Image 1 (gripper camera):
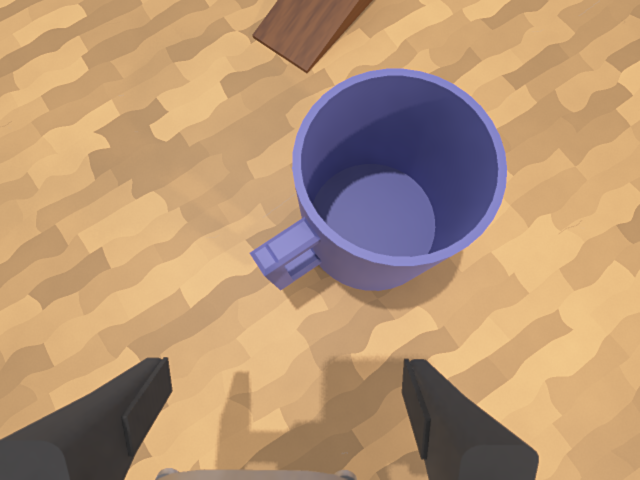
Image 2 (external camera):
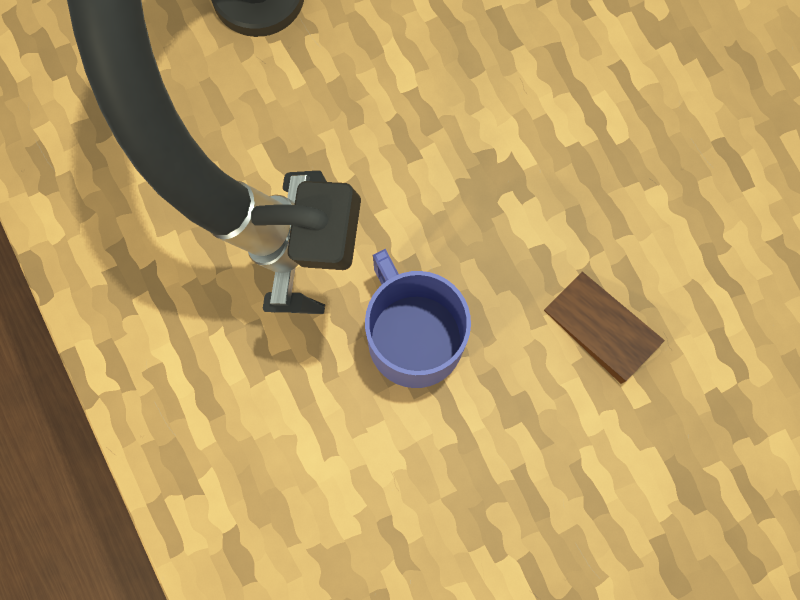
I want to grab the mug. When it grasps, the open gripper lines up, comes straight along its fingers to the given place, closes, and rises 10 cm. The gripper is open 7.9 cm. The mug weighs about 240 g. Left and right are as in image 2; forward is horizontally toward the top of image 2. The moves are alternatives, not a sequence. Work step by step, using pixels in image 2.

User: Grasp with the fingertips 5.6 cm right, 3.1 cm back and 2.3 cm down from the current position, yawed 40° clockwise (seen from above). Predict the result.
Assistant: Open fingertips: (359, 332) and (429, 269)
Their height above the table: 7.2 cm
Way in: clear.
The fingers overlap it by 2.3 cm from their tips.
Width at the pads: 7.0 cm
Once gripped, the pads press on it about 15° from head-on.
Weight: about 240 g
Center of mass: (413, 327)
The pads can hold that.
Answer: It's held firmly, and lifts cleanly.

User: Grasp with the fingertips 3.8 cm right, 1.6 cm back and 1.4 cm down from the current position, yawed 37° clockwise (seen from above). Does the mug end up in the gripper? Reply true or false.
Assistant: Open fingertips: (338, 314) and (406, 247)
Their height above the table: 8.0 cm
Way in: clear.
The fingers overlap it by 0.2 cm from their tips.
They meet a corner or a slope.
That's too steep for friction to hold.
Answer: false

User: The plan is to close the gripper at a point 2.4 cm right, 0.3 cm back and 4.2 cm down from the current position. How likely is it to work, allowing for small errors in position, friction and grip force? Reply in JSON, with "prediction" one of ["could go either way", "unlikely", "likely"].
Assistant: Open fingertips: (351, 318) and (364, 229)
Their height above the table: 5.2 cm
Way in: clear.
Between the pads: nothing. They close 0.8 cm to the side of it.
Answer: {"prediction": "unlikely"}
